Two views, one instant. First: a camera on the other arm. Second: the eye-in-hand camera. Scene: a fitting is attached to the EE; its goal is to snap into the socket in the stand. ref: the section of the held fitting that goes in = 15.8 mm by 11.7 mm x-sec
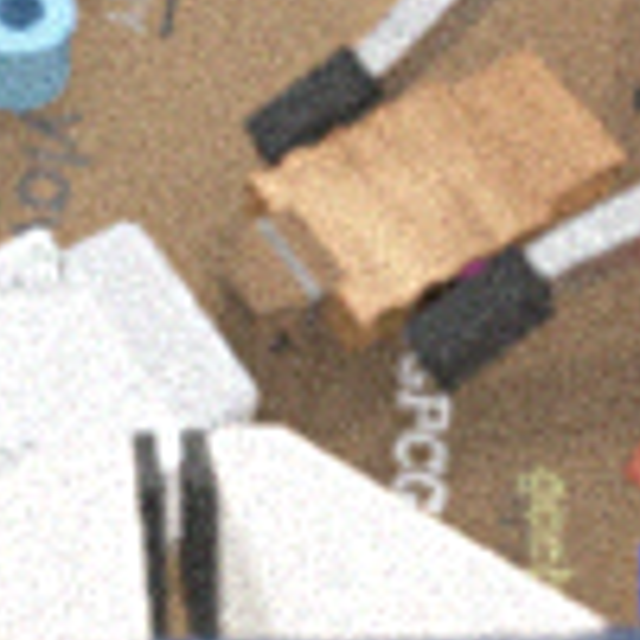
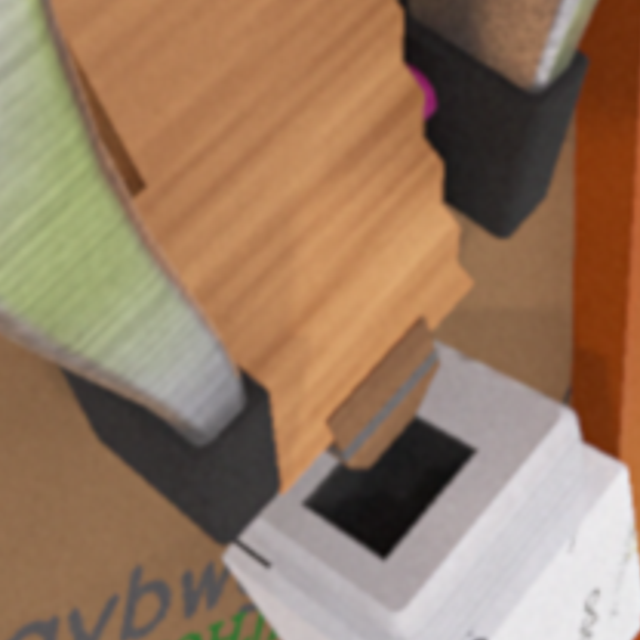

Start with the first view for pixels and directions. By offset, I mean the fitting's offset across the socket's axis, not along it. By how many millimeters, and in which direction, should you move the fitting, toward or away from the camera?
0.6 mm away from the camera
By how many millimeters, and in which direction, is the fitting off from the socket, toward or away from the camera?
0.6 mm toward the camera
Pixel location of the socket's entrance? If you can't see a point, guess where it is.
[178, 332]
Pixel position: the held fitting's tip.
[237, 300]
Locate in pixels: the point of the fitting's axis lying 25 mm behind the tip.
[364, 231]
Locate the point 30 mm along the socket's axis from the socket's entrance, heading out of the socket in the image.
[333, 247]
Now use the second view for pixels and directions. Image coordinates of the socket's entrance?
[388, 477]
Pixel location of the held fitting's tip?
[372, 427]
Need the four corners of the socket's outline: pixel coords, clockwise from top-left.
[393, 406], [472, 451], [384, 556], [306, 503]
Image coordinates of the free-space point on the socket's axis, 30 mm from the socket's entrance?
[321, 323]
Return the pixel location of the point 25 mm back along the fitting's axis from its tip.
[311, 285]
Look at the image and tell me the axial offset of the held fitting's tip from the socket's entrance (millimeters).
10.9
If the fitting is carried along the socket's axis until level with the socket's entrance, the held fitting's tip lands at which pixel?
[393, 477]
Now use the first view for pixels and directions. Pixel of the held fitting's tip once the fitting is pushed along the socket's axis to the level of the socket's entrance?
[180, 332]
